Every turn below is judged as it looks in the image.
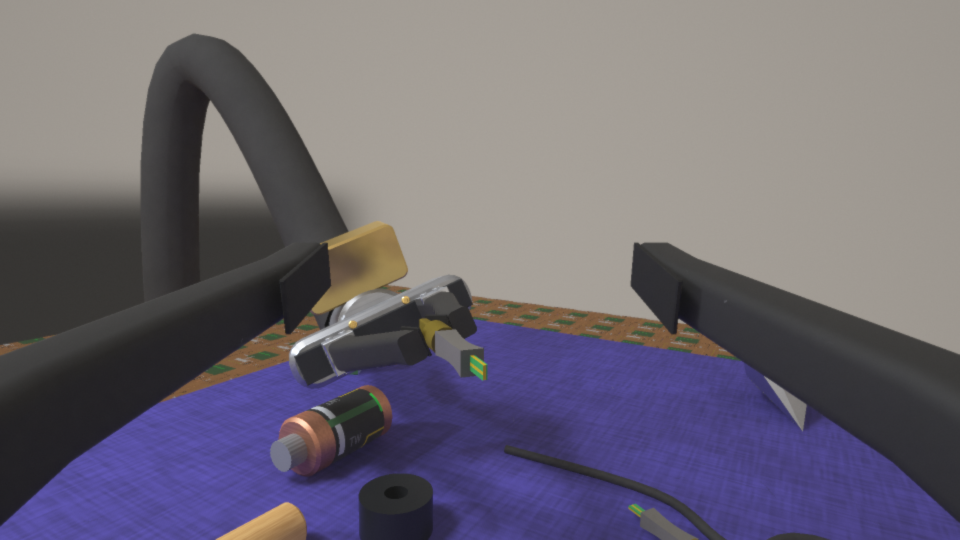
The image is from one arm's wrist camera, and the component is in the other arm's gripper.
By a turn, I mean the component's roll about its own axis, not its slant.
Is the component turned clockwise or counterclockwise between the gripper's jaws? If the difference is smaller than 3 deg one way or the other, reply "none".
clockwise
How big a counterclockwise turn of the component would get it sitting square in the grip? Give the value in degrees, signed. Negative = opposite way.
+21
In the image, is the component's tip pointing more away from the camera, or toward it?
toward
